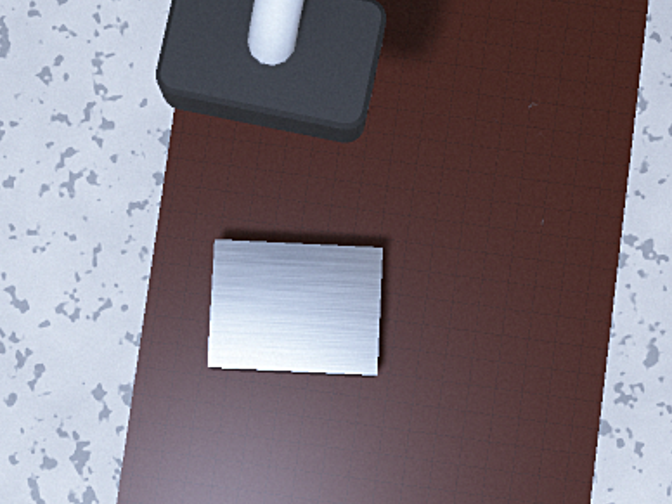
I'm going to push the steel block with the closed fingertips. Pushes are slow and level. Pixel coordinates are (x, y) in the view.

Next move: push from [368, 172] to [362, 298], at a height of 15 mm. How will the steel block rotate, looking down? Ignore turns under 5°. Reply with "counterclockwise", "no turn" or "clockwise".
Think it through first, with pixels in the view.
In the view, it goes mostly down.
The center of mass is at [295, 310].
The push's line passes right of the center of mass.
Pushing down, right of the center of mass, turns it clockwise.
Answer: clockwise
